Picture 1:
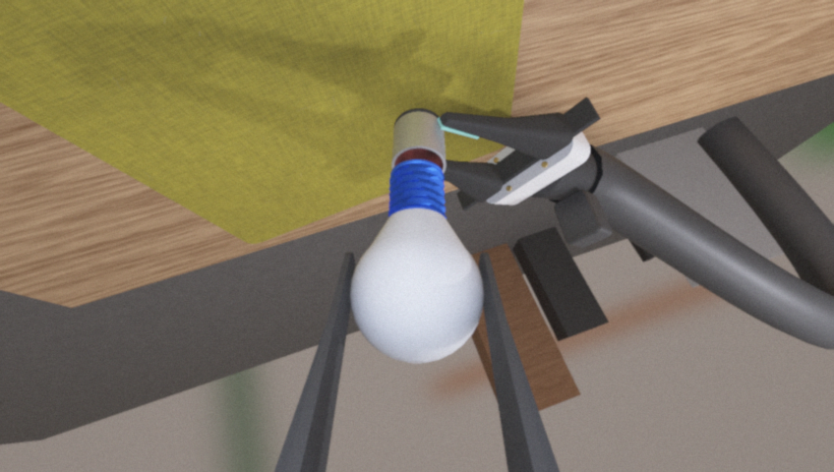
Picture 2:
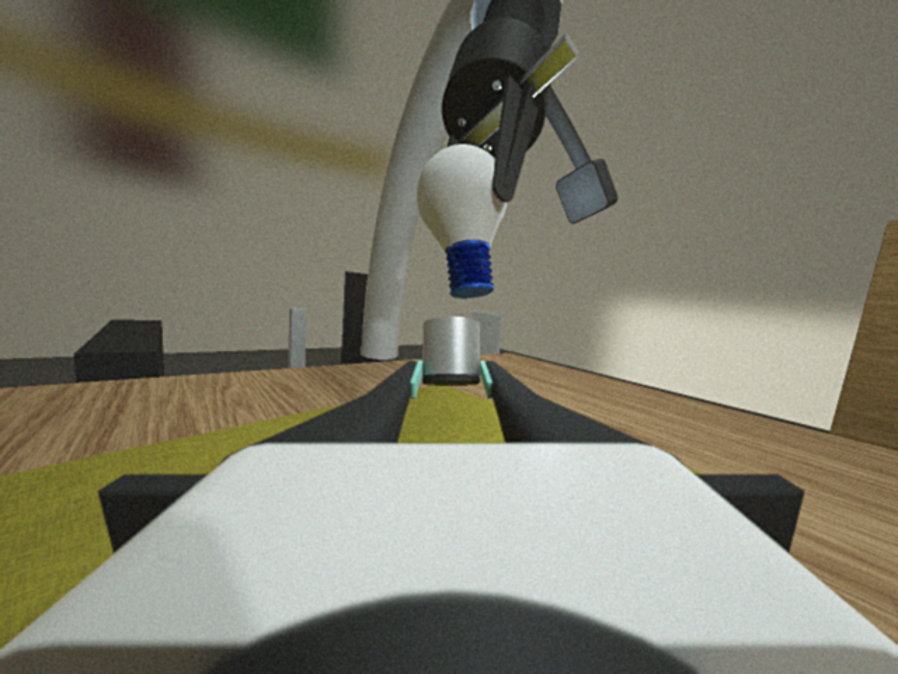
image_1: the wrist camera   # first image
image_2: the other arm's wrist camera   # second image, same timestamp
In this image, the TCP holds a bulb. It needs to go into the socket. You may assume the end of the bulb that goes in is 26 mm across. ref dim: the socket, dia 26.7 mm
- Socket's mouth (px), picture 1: (418, 166)
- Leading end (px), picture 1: (416, 175)
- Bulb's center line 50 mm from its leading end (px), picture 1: (416, 275)
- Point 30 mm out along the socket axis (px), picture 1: (419, 210)
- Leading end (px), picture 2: (472, 293)
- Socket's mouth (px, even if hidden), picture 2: (451, 324)
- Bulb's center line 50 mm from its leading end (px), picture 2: (463, 209)
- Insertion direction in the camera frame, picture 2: [0.00, 0.98, -0.19]
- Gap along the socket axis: 21 mm
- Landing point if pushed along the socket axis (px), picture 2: (472, 329)
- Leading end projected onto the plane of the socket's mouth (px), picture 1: (416, 144)

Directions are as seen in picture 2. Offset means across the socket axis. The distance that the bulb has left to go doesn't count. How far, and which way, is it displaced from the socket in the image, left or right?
11 mm right

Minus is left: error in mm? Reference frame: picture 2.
11 mm

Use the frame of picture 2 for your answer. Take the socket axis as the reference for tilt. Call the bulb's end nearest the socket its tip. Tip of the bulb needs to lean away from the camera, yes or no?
No

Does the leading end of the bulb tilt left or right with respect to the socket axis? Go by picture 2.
Right

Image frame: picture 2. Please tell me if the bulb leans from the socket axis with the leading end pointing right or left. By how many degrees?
Right, 5 deg

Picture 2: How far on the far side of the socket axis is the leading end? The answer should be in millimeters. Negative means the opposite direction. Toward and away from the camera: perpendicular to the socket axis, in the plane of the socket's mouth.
11

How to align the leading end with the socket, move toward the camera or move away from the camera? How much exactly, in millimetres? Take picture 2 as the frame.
Toward, 11 mm
